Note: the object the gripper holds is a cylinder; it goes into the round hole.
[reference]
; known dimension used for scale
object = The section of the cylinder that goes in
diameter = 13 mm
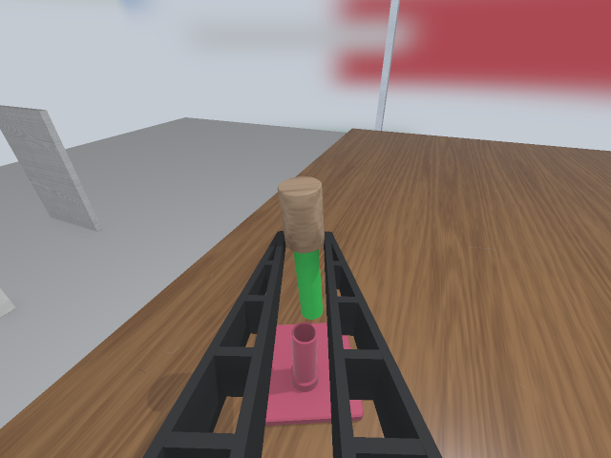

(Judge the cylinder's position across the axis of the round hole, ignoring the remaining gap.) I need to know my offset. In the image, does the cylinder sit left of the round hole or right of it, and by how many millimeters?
Right of it, 4 mm
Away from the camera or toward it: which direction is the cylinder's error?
Away from the camera.
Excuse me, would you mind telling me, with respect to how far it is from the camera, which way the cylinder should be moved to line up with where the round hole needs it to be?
Nearer the camera
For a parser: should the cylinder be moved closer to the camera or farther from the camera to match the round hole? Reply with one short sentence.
It should be moved closer to the camera.
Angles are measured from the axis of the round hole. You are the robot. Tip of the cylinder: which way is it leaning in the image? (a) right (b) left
a
